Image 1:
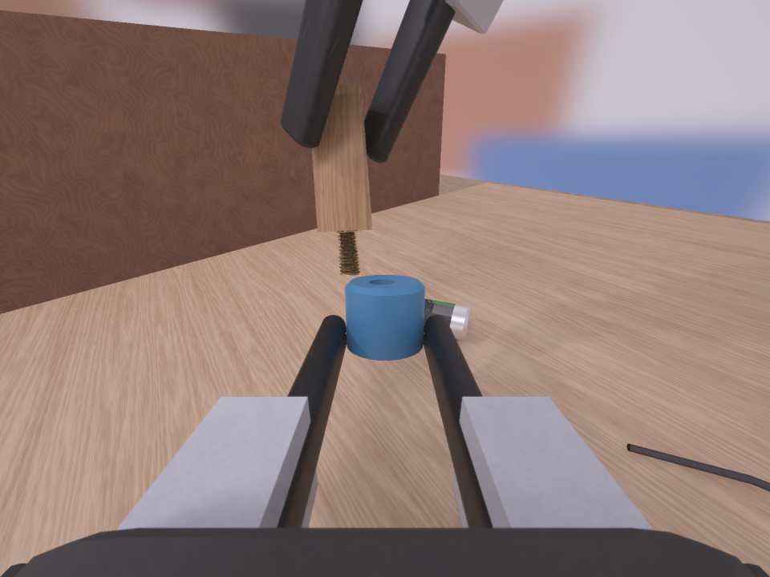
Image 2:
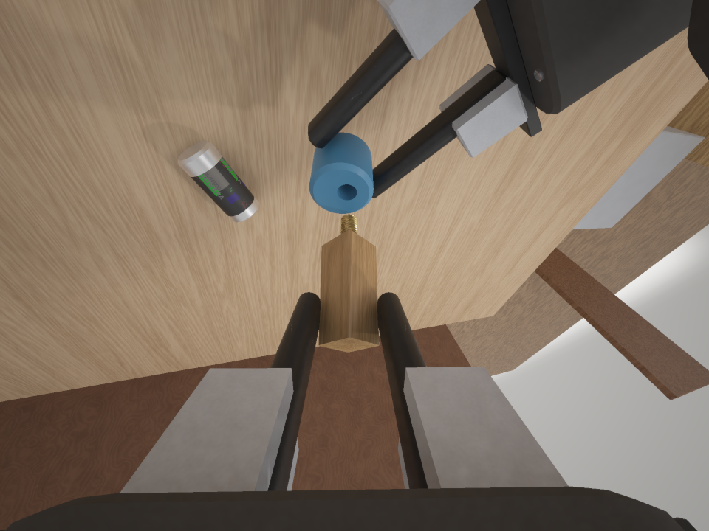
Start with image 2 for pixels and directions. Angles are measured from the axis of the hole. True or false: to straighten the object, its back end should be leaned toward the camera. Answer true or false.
true

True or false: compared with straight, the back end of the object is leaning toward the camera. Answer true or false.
false

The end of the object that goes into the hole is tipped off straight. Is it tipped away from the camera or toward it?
toward

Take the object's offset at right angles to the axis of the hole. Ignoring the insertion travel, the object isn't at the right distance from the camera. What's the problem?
It's too far from the camera.

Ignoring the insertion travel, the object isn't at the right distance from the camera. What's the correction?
Bring it closer to the camera.

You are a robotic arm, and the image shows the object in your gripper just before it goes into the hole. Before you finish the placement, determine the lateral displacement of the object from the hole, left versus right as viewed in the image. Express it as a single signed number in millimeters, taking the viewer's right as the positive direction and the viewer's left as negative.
+1.5 mm
